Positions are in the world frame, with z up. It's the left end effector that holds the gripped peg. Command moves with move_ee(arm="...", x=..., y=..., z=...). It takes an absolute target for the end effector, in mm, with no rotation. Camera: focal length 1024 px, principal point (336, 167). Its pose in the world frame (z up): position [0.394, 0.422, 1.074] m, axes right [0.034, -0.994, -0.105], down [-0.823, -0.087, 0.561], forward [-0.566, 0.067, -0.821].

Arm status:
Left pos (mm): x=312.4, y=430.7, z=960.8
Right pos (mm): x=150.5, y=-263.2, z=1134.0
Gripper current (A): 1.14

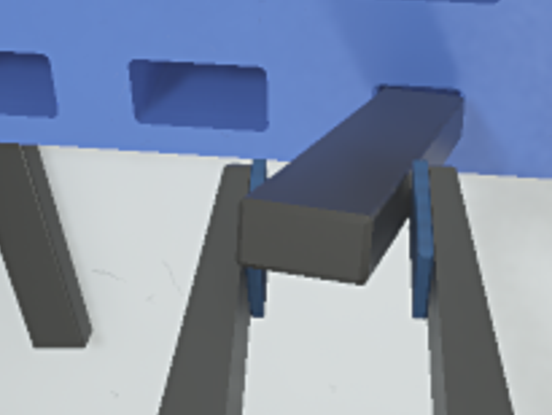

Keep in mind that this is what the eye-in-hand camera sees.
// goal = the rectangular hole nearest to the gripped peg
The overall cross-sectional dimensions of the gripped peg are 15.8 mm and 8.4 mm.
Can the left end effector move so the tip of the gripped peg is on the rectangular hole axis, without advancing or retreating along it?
move_ee(arm="left", x=310.3, y=431.6, z=960.8)
